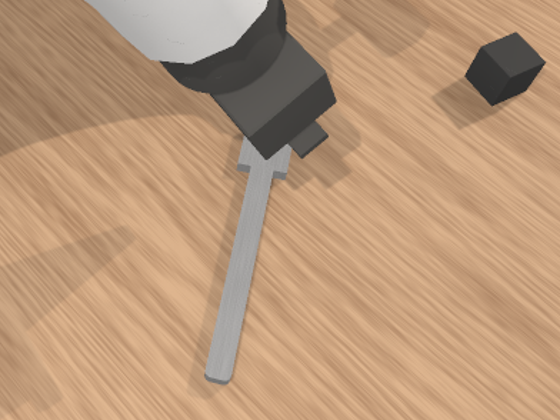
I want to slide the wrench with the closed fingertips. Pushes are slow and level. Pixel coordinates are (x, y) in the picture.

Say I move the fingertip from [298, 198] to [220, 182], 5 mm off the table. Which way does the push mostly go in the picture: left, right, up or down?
left

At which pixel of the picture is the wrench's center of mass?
[248, 232]

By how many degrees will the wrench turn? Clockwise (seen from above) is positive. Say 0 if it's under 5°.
-25
